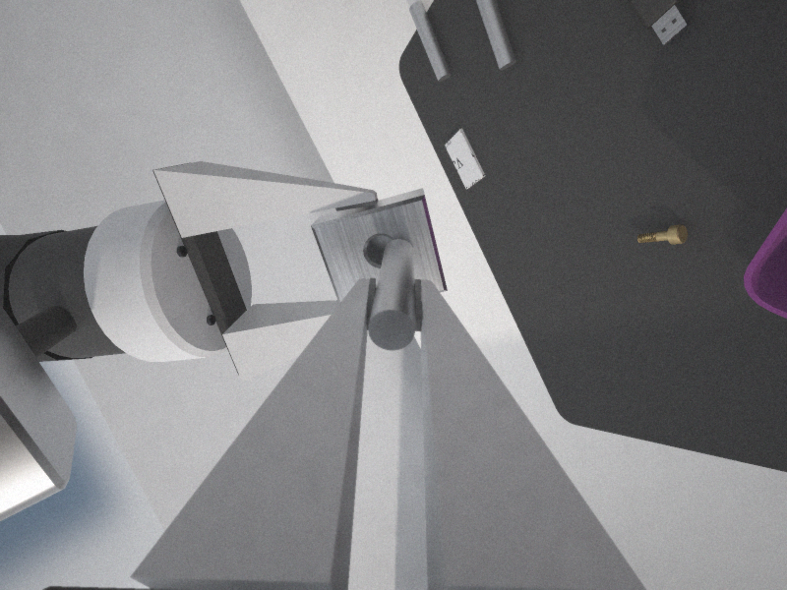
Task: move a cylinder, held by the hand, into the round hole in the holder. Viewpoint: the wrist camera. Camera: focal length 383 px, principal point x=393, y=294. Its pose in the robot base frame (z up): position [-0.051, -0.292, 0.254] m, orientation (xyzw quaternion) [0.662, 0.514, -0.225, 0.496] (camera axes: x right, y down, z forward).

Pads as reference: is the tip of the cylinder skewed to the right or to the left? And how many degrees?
2 degrees right
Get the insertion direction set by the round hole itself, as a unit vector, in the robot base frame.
[-0.16, -0.80, -0.57]
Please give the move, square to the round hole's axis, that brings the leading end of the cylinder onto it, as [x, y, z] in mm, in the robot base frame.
[-3.0, -3.4, 5.6]
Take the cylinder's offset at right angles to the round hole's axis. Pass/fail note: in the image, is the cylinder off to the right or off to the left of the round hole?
Off to the right
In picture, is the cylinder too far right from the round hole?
Yes
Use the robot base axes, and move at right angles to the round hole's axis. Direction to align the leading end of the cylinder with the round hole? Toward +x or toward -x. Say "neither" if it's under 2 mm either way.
-x
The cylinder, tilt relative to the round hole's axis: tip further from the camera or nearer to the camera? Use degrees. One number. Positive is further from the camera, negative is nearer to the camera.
-1
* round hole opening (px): x=381, y=251
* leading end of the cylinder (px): x=399, y=253
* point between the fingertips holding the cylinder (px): x=395, y=285
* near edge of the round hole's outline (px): x=383, y=236
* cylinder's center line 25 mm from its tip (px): x=396, y=277
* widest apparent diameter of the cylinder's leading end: 30 px
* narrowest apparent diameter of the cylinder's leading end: 28 px
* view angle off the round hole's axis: 18 degrees
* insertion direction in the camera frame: [0.04, -0.40, 0.91]
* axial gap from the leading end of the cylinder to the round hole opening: 2 mm
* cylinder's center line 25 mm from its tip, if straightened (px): x=397, y=275
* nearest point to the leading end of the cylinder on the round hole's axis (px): x=381, y=252
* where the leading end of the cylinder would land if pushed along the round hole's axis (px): x=399, y=252
